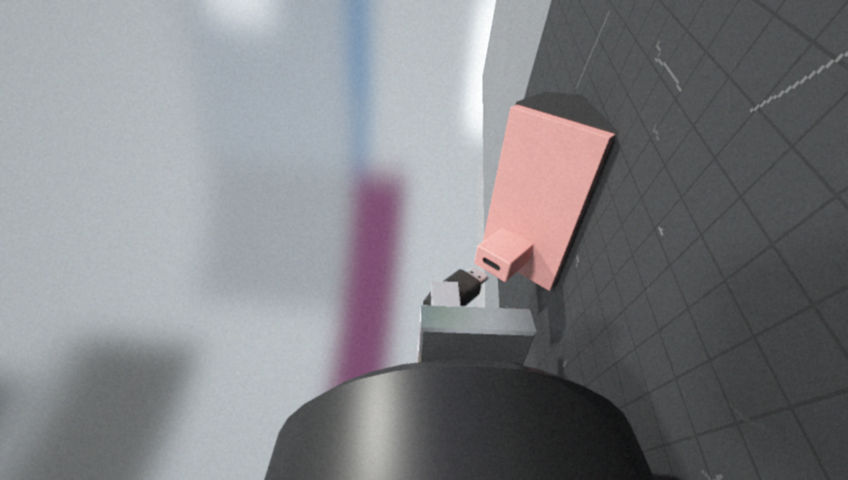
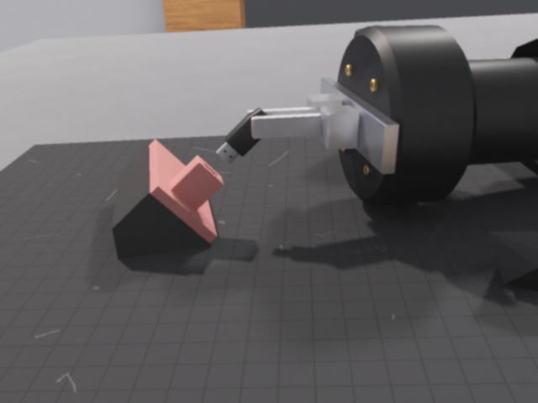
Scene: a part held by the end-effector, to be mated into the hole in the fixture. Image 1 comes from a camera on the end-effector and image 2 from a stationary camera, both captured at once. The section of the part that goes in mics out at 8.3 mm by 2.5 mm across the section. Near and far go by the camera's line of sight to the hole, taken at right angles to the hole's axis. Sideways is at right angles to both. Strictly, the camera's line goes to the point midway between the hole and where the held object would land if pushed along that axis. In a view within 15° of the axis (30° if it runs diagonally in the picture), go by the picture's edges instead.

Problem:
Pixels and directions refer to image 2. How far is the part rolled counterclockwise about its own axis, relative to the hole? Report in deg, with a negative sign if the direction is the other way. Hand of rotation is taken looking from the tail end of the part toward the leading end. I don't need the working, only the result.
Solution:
0

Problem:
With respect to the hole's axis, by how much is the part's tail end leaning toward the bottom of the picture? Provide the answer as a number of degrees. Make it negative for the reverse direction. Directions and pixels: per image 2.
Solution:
-1

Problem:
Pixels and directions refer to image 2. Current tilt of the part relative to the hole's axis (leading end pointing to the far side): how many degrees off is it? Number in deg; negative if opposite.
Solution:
0

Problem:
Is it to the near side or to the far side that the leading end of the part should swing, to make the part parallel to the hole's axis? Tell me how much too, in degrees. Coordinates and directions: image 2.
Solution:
0 degrees
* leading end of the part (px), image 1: (480, 272)
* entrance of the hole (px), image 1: (491, 264)
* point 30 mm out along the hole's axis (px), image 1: (443, 302)
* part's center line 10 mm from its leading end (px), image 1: (464, 285)
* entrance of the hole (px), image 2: (210, 169)
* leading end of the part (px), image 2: (222, 158)
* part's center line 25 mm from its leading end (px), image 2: (261, 119)
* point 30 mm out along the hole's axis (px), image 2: (257, 124)
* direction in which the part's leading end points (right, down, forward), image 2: [-0.71, 0.69, 0.14]
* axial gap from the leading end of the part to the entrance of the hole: 7.7 mm
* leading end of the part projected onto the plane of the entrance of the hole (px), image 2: (210, 169)
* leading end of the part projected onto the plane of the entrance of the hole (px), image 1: (491, 264)

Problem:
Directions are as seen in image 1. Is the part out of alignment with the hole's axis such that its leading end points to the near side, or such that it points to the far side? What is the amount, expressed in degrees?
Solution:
0 degrees

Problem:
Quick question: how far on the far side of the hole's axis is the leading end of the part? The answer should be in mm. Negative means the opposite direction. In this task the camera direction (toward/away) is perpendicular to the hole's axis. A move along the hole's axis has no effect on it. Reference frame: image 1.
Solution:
0.1
